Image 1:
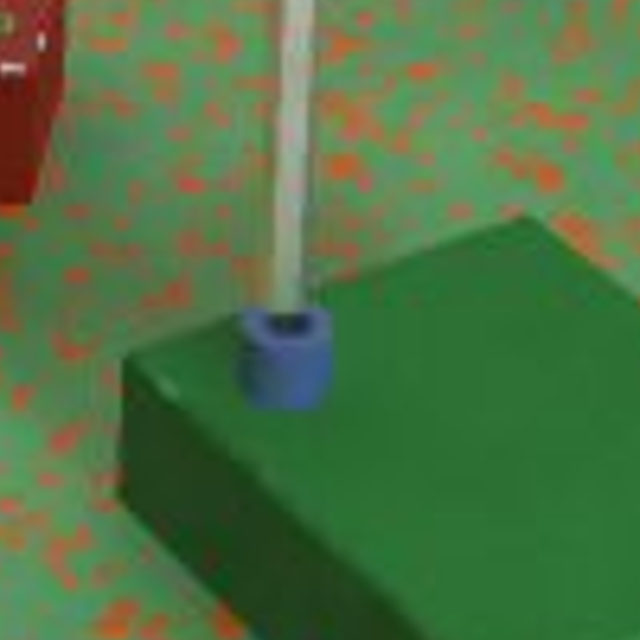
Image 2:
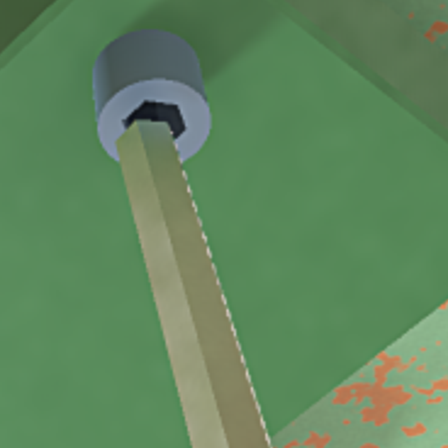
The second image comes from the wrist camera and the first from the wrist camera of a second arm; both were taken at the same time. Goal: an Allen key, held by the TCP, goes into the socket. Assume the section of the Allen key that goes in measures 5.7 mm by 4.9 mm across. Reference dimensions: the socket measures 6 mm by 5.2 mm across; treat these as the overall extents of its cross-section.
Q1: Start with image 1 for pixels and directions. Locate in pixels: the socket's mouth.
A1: (286, 322)
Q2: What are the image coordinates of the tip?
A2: (281, 303)
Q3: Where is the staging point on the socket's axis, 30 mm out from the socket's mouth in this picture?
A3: (312, 72)
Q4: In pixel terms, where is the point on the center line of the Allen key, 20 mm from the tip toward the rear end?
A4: (289, 130)
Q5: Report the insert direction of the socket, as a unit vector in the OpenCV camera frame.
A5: [-0.04, 0.68, 0.73]
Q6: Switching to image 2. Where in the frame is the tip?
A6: (145, 142)
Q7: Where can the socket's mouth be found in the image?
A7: (154, 125)
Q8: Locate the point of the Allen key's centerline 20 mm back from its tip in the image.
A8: (188, 294)
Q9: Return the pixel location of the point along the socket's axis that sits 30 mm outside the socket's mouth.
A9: (196, 382)
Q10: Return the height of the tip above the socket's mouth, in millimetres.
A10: 3.1
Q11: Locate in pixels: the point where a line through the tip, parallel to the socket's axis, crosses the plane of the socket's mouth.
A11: (142, 120)
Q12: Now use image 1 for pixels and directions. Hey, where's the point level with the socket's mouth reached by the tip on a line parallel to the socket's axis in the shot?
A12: (279, 327)
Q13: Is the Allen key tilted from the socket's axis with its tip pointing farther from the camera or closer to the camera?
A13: closer
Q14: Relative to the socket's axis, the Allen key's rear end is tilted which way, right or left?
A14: left
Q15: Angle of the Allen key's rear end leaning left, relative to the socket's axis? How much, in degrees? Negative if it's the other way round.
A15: 3
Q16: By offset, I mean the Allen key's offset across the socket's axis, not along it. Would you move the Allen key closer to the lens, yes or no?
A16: No
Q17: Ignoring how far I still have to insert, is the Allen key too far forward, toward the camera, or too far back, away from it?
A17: It's too far forward.
